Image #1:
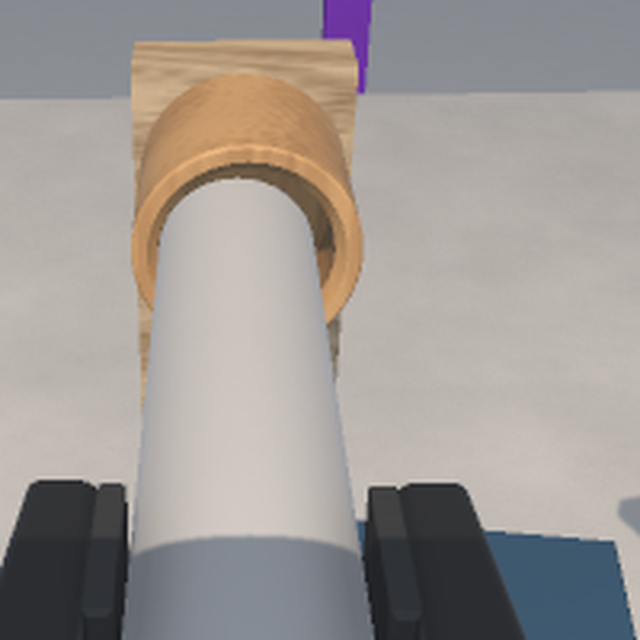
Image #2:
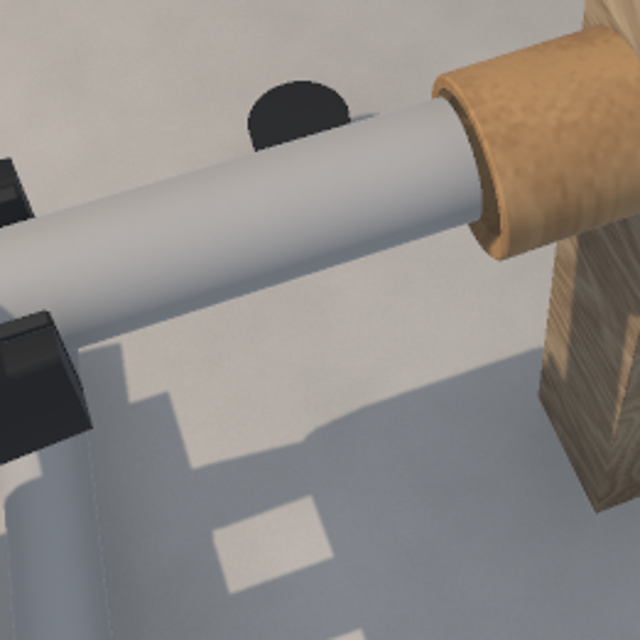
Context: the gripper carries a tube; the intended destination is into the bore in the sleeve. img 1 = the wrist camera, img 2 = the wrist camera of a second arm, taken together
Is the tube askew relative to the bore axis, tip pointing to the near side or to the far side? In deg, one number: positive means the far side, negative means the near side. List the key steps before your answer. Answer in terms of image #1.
Tip at (236, 251)
50 mm back along its center line: (242, 492)
If it were straight, that would be at (246, 501)
The difference has a component of 9.4 px to the near side
At about 8.89 px/mm, that's 9.4 / 8.89 = 1.1 mm
Its rear end leans asin(1.1 / 50) = 1° that way, so its tip points to the far side
=> +1

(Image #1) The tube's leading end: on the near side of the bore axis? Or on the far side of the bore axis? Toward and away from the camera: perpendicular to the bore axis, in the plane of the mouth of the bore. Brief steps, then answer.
Image #1: tip at (236, 251), bore at (247, 256)
Image #2: tip at (457, 159), bore at (467, 168)
Let g be the gap along the axis, d the offset away from image #1's camera, and s the offset to the right in image #1
s ≈ -1.3 mm
In image #1 it looks -0.8 mm out along the axis: 0.45 g + 0.89 d + 0.01 s = -0.8
In image #2 it looks 0.9 mm out along the axis: 0.97 g + 0.19 d - 0.14 s = 0.9
Solving: g = 1.0 mm, d = -1.4 mm
=> near side

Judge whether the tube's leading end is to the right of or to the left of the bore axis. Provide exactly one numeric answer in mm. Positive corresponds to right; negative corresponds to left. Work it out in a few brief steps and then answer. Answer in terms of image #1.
Tip at (236, 251), bore at (247, 256)
Gap along the axis ≈ 1.0 mm
Pushed straight in, it lands at (236, 247)
Its miss has a component of 10.4 px left
Scale that way ≈ 8.08 px/mm
Offset = 10.4 / 8.08 = 1.3 mm
=> -1.3
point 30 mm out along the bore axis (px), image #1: (254, 386)
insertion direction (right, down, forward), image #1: [0.01, -0.56, 0.83]
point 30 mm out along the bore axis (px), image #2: (273, 232)
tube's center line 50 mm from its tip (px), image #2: (124, 262)
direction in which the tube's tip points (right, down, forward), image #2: [0.93, -0.29, 0.21]
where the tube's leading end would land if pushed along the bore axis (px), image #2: (463, 156)
